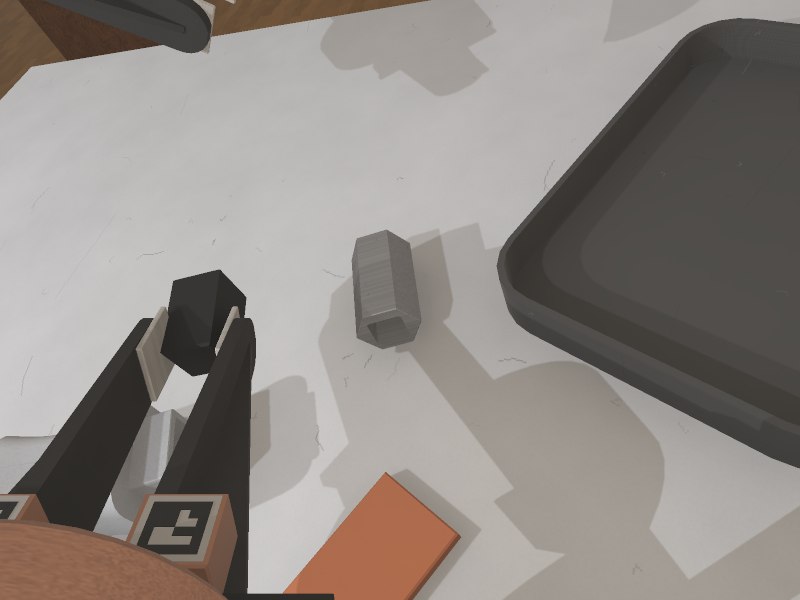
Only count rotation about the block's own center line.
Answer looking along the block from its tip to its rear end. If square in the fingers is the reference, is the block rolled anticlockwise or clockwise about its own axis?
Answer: clockwise
